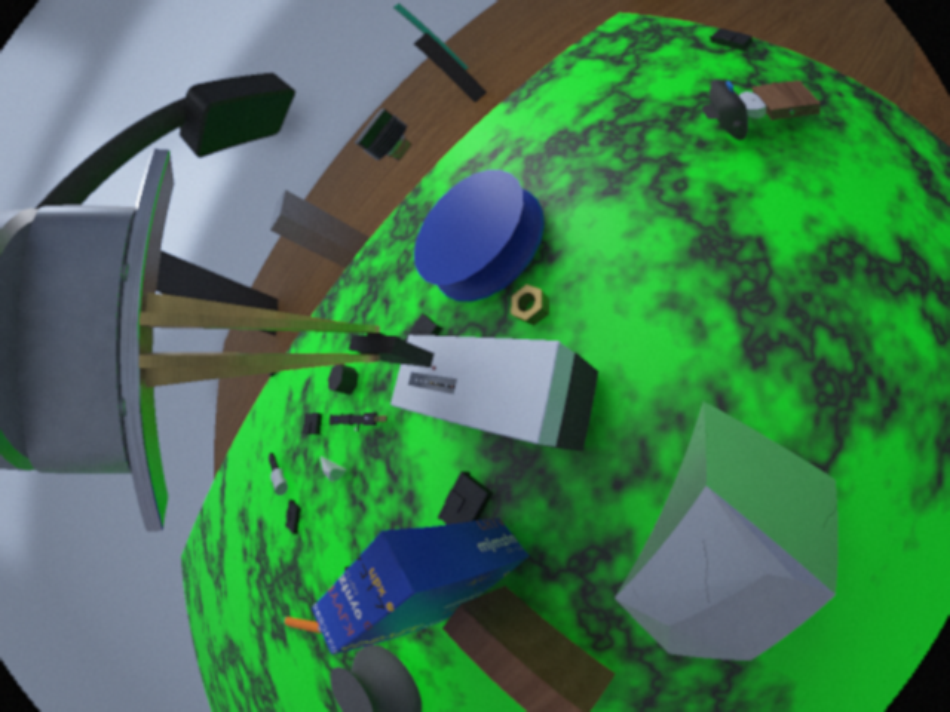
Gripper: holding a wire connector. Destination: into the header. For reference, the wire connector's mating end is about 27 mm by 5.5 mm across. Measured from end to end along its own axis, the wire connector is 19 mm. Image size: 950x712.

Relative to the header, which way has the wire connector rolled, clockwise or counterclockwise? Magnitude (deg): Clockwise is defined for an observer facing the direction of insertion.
0°

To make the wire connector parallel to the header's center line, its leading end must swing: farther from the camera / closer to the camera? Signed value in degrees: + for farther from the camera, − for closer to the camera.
0

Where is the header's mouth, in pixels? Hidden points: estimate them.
(430, 382)

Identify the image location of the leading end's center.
(409, 358)

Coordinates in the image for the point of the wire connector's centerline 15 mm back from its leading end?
(377, 346)

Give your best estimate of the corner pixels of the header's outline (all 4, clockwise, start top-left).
(411, 371), (457, 378), (453, 394), (407, 385)

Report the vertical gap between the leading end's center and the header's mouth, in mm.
13.6 mm

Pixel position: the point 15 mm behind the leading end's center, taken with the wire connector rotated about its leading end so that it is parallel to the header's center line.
(377, 346)

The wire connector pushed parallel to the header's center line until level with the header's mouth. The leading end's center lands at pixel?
(434, 367)

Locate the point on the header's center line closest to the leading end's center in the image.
(405, 373)
